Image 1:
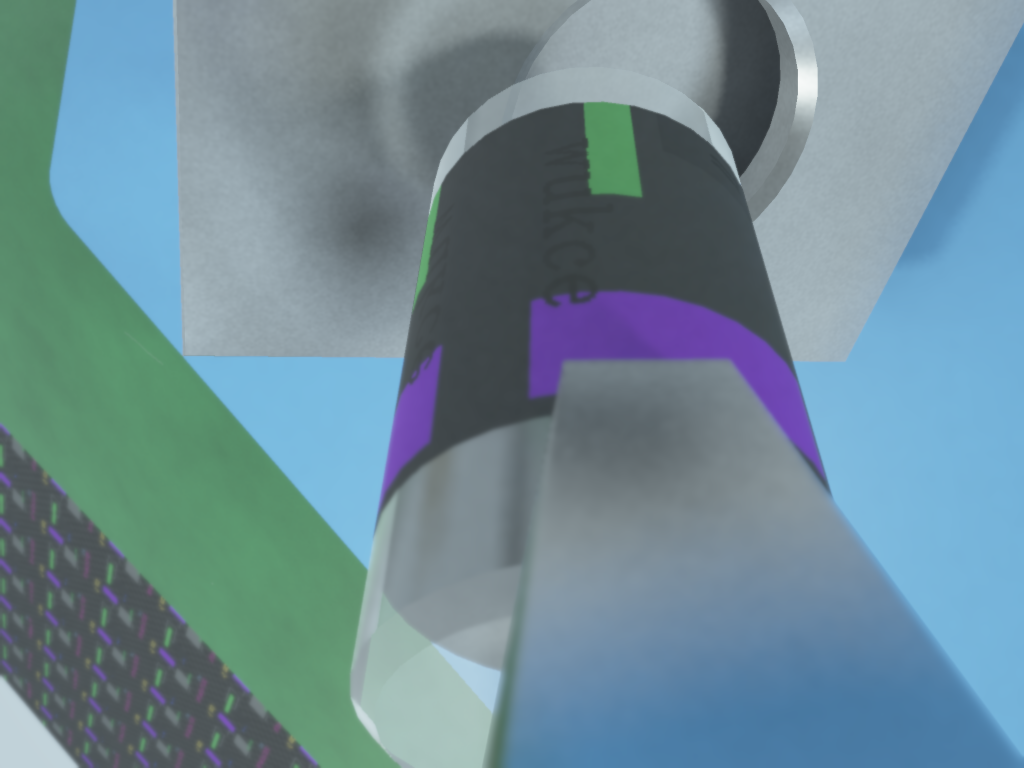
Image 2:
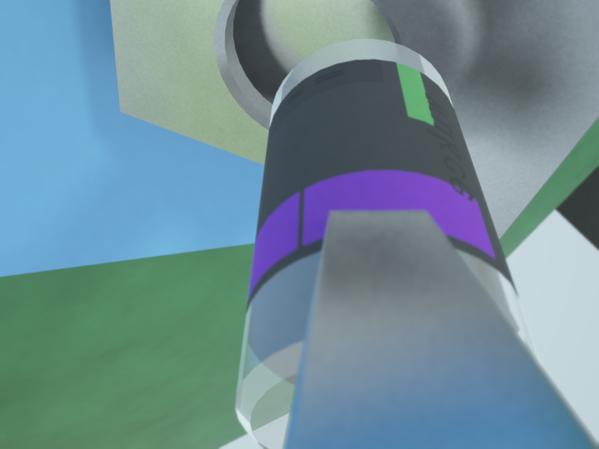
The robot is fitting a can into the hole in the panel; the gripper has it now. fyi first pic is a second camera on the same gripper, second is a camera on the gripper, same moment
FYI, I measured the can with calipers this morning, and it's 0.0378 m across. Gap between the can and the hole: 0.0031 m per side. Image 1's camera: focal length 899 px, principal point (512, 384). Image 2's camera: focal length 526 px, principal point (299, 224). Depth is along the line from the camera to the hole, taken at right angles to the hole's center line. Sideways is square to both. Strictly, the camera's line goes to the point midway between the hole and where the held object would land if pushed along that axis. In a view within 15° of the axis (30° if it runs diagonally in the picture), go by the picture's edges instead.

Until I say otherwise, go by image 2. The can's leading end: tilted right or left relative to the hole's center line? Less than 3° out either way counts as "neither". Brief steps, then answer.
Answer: Leading end at (359, 119)
20 mm back along its center line: (364, 177)
If it were straight, that would be at (335, 179)
The difference has a component of 24.6 px right
At about 5.27 px/mm, that's 24.6 / 5.27 = 4.7 mm
Its rear end leans asin(4.7 / 20) = 14° that way, so its leading end points left
Answer: left
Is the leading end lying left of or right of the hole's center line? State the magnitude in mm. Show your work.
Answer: Leading end at (359, 119), hole at (306, 66)
Gap along the axis ≈ 16.7 mm
Pushed straight in, it lands at (375, 78)
Its miss has a component of 67.5 px right
Scale that way ≈ 4.2 px/mm
Offset = 67.5 / 4.2 = 16.1 mm
Answer: right, 16.1 mm
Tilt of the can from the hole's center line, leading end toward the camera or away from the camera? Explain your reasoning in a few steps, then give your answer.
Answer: Leading end at (359, 119)
20 mm back along its center line: (364, 177)
If it were straight, that would be at (335, 179)
The difference has a component of 11.7 px toward the camera
At about 3.92 px/mm, that's 11.7 / 3.92 = 3.0 mm
Its rear end leans asin(3.0 / 20) = 9° that way, so its leading end points away from the camera
Answer: away
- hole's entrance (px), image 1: (661, 135)
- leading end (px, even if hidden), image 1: (583, 204)
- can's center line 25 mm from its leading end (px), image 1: (590, 334)
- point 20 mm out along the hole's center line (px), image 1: (719, 202)
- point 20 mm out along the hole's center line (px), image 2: (279, 113)
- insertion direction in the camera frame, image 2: [0.30, -0.70, 0.64]
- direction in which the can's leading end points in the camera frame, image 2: [0.03, -0.69, 0.72]
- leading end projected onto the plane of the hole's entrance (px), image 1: (547, 147)
